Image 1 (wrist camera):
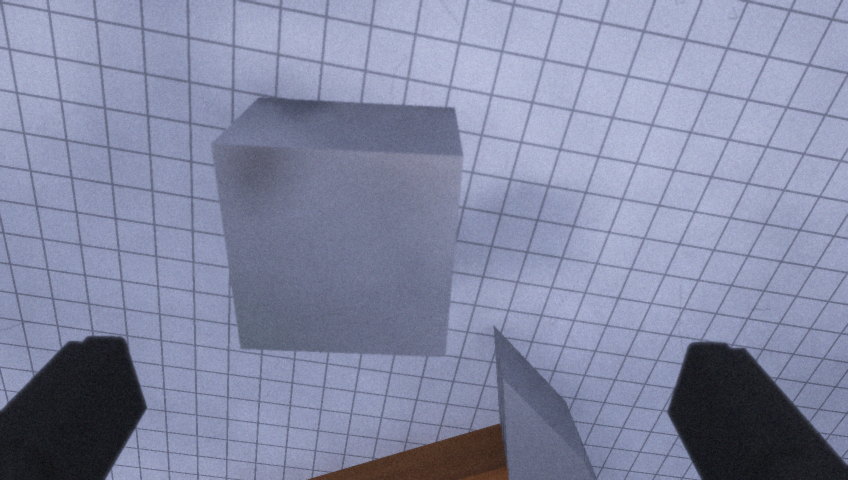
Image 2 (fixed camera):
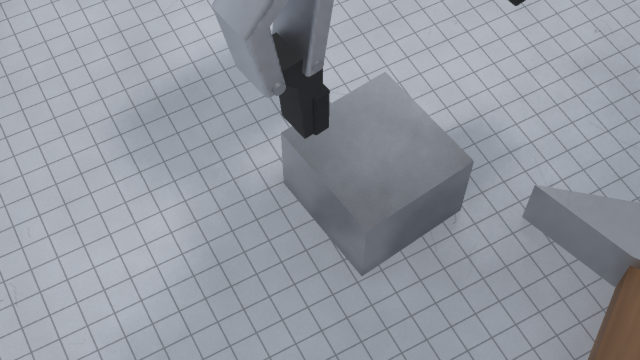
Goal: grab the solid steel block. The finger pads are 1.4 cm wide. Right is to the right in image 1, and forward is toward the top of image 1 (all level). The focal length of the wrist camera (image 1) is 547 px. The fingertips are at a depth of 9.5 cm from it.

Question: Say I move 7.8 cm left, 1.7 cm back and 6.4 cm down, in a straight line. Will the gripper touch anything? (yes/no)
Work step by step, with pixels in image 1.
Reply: Path of the gripper's tip: [407, 375] to [146, 265]
Height above the table: 8.3 cm to 1.9 cm
After 7.0 cm, a finger hits the solid steel block at [411, 267].
Answer: yes
